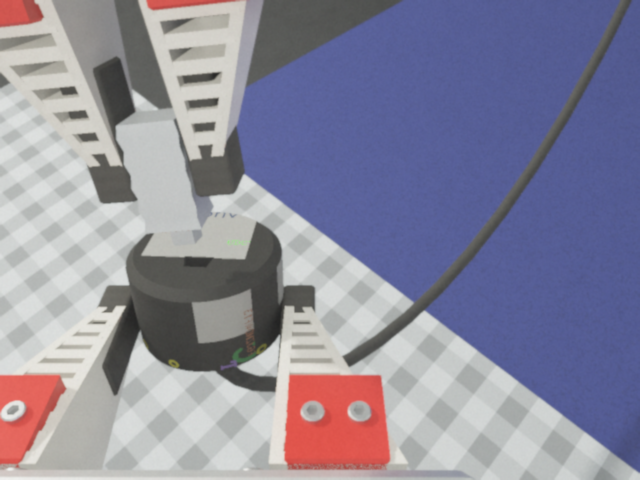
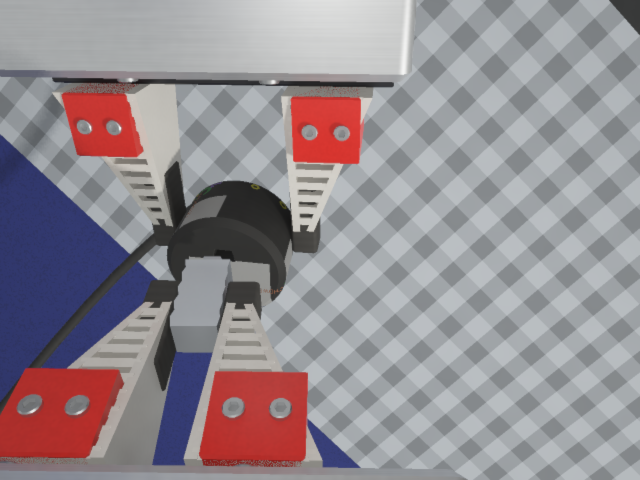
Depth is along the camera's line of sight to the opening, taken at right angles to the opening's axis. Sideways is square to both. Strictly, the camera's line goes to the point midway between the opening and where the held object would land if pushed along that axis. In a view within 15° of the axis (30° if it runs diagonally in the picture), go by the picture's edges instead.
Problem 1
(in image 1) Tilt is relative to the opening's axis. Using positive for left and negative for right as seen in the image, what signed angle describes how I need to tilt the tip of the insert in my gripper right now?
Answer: 5°
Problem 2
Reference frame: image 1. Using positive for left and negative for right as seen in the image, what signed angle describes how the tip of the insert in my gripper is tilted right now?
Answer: -5°
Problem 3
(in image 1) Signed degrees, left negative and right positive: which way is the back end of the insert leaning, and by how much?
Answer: -5°
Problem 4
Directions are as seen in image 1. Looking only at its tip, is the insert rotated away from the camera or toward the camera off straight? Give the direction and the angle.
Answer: Toward the camera, 7°
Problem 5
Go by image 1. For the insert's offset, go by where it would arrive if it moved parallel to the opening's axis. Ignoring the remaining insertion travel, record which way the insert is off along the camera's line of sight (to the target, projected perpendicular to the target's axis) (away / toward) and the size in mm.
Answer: Toward, 4.5 mm
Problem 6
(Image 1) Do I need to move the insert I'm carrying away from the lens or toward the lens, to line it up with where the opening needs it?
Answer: I need to move it away from the lens.
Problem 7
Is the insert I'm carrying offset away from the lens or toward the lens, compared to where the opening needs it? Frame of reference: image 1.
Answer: It's offset toward the lens.
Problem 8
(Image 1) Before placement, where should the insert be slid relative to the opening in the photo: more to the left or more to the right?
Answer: It should be slid more to the right.
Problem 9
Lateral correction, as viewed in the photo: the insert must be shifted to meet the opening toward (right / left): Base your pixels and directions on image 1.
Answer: Right
